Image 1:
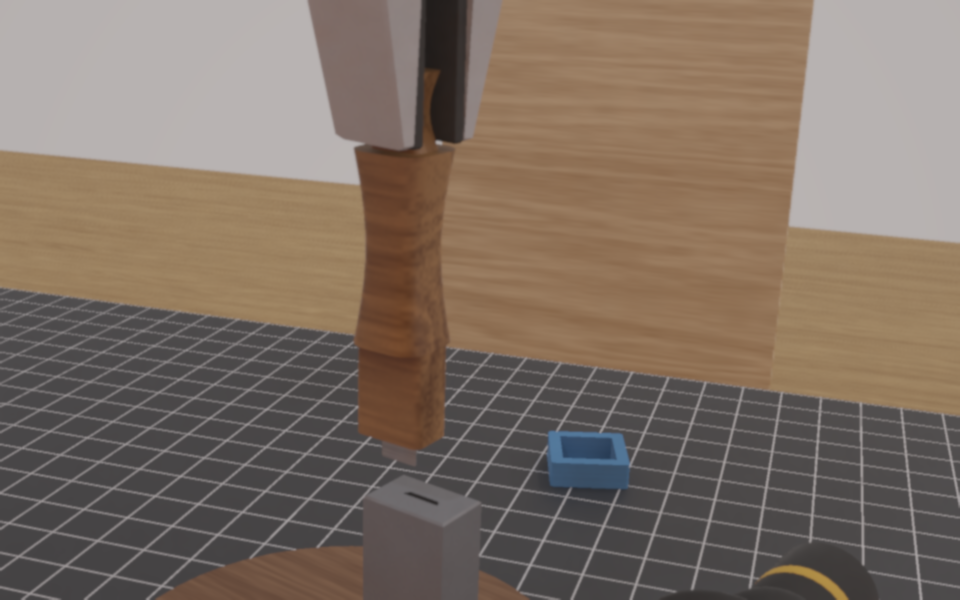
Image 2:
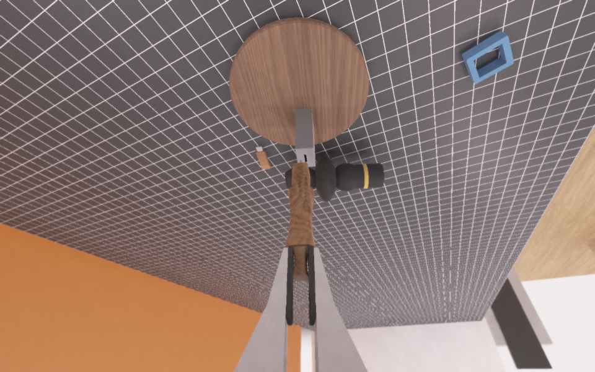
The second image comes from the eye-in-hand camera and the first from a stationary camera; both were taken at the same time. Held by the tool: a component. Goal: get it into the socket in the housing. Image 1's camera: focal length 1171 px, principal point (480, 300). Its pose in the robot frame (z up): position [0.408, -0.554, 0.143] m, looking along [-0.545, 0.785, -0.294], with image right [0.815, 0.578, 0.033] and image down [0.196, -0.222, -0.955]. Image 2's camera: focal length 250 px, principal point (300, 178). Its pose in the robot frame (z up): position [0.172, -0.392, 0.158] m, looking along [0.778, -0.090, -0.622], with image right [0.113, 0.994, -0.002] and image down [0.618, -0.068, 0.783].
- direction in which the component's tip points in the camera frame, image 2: [0.01, -0.79, 0.62]
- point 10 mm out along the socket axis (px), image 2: (305, 170)
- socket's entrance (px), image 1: (422, 498)
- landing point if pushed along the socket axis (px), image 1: (400, 497)
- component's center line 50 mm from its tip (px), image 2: (301, 238)
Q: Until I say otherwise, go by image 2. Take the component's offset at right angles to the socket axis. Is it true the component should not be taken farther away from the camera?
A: No
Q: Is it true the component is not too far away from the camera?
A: Yes
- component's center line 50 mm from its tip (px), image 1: (404, 185)
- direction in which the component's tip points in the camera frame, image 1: [-0.03, 0.95, 0.30]
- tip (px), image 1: (400, 460)
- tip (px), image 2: (301, 163)
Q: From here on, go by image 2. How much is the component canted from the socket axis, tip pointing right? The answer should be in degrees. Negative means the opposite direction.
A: 0
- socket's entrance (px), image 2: (305, 158)
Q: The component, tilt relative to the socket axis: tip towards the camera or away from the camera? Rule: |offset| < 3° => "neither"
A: neither
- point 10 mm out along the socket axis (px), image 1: (423, 447)
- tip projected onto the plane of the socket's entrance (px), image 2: (301, 155)
